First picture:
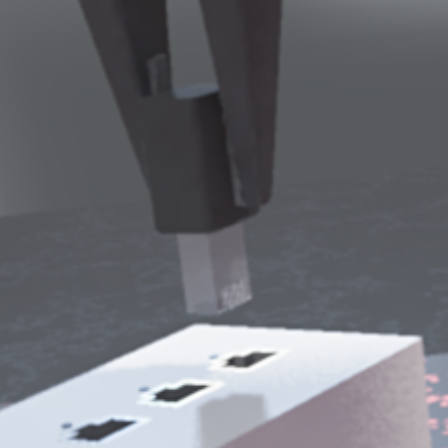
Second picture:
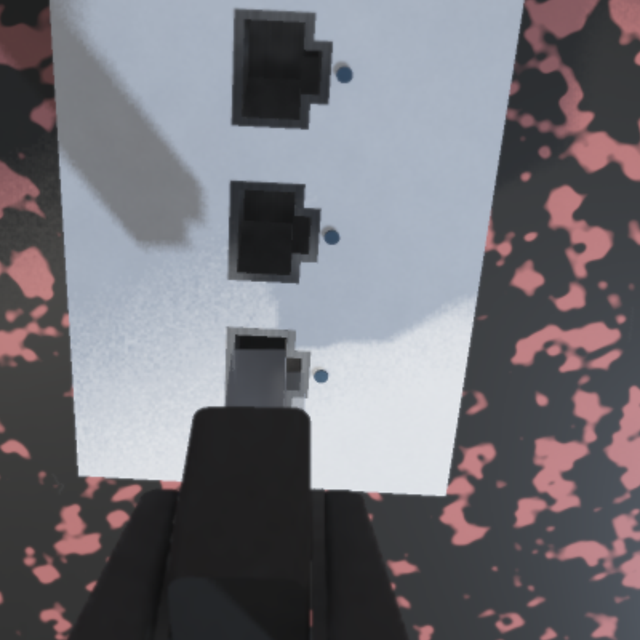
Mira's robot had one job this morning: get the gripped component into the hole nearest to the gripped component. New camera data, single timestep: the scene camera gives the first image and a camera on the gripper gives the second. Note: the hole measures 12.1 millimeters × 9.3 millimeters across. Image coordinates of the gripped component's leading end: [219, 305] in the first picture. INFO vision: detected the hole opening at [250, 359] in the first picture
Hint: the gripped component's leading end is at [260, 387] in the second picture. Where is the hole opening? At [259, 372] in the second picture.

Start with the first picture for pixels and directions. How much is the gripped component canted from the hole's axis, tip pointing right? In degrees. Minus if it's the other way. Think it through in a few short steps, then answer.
Tip at [219, 305]
30 mm back along its center line: [197, 138]
If it were straight, that would be at [197, 138]
The difference has a component of 0.7 px right
At about 5.64 px/mm, that's 0.7 / 5.64 = 0.1 mm
Its back end leans asin(0.1 / 30) = 0° that way
Answer: 0
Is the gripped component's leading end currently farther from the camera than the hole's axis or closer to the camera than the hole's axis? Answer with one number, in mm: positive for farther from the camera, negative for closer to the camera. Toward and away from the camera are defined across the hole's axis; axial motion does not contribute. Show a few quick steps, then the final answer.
The first picture: tip at [219, 305], hole at [250, 359]
The second picture: tip at [260, 387], hole at [259, 372]
Let g be the gap along the axis, d the offset away from the first picture's camera, and s the offset to the right in the first picture
s ≈ -4.3 mm
In the first picture it looks 10.4 mm out along the axis: 0.97 g + 0.25 d = 10.4
In the second picture it looks 0.3 mm across the axis (right is positive): 0.63 d - 0.78 s = 0.3
Solving: g = 12.0 mm, d = -4.8 mm
Answer: -4.8
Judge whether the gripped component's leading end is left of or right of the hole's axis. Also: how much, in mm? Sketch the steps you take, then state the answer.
Tip at [219, 305], hole at [250, 359]
Gap along the axis ≈ 12.0 mm
Pushed straight in, it lands at [228, 369]
Its miss has a component of 22.7 px left
Scale that way ≈ 5.29 px/mm
Offset = 22.7 / 5.29 = 4.3 mm
Answer: Left, 4.3 mm
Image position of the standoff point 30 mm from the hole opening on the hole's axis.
[229, 199]
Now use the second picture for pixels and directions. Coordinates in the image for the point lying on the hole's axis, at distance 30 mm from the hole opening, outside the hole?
[247, 533]
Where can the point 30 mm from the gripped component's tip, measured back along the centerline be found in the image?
[245, 576]
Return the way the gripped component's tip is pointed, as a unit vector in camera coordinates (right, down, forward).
[0.04, -0.44, 0.90]
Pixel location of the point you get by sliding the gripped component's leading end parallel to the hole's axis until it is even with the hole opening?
[264, 333]
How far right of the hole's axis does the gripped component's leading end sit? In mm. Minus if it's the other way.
0.3
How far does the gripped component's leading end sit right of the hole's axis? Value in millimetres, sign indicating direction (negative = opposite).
0.3
